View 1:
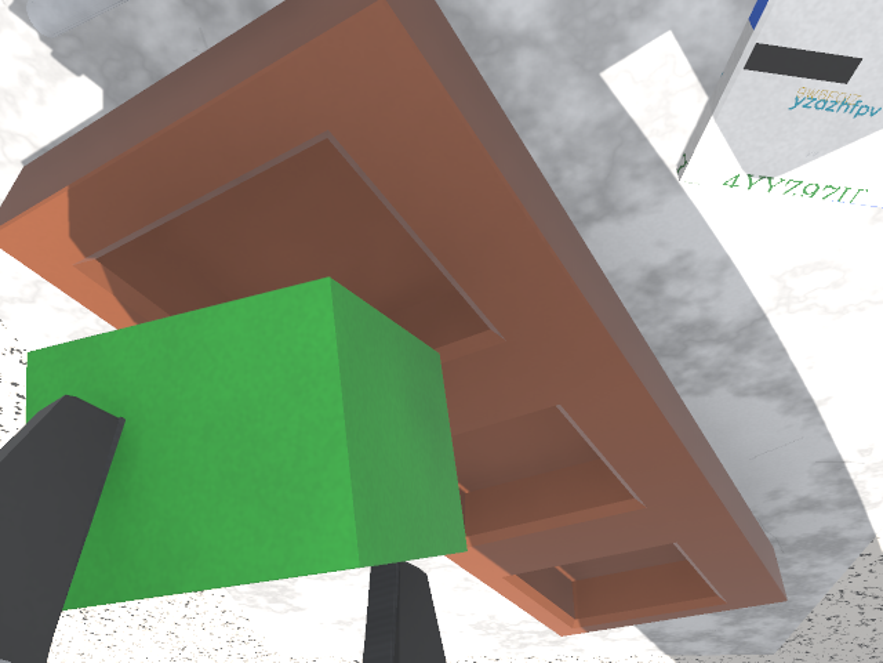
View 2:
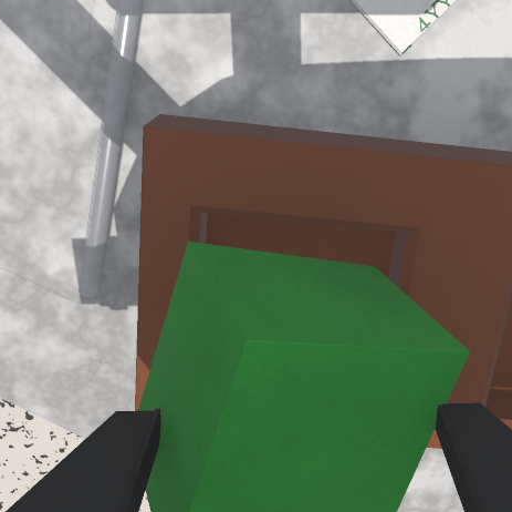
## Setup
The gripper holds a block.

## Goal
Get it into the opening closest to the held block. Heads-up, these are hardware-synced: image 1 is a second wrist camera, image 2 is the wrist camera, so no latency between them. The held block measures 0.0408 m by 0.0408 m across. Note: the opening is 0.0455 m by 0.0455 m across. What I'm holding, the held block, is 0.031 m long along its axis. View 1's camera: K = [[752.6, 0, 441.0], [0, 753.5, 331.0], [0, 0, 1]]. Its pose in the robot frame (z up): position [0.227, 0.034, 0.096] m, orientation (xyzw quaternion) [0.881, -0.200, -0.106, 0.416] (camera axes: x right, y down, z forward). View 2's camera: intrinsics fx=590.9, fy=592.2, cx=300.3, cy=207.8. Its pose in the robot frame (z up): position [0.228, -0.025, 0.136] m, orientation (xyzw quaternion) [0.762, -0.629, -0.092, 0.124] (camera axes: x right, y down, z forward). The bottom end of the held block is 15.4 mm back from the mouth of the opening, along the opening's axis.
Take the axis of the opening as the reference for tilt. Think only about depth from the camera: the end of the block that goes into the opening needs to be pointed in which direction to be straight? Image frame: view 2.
Away from the camera
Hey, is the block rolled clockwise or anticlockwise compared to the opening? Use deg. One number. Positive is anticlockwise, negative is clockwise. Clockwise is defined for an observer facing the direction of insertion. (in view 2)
-12.5
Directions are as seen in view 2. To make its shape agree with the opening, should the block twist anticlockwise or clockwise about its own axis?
Anticlockwise
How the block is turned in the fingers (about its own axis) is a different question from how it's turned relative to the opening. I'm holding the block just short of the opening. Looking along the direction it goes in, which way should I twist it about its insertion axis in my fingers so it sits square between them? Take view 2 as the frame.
Counterclockwise
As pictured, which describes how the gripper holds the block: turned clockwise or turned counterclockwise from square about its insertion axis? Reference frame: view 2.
It's held turned clockwise from square.
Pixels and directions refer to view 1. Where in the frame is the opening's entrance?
(300, 305)
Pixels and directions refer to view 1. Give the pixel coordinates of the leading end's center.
(260, 352)
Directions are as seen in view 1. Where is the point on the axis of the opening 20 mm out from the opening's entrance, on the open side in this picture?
(281, 409)
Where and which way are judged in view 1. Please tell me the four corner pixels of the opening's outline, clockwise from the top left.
(91, 268), (325, 147), (490, 338), (283, 410)
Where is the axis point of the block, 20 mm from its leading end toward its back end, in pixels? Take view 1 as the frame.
(270, 495)
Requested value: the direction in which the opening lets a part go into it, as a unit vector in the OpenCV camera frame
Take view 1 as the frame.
[0.02, -0.78, 0.63]
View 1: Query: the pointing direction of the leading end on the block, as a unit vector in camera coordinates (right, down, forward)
[-0.14, -0.95, 0.28]
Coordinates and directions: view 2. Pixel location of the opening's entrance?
(294, 320)
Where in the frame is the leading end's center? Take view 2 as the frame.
(257, 346)
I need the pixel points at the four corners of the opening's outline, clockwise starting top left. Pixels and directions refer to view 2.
(199, 215), (410, 235), (378, 413), (188, 397)
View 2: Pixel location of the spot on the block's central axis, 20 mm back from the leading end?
(298, 412)
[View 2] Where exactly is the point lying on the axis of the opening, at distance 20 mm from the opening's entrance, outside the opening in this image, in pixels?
(295, 370)
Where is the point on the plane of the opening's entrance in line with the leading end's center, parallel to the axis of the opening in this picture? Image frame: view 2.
(261, 310)
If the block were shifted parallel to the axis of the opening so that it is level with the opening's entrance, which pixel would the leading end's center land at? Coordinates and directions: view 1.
(277, 272)
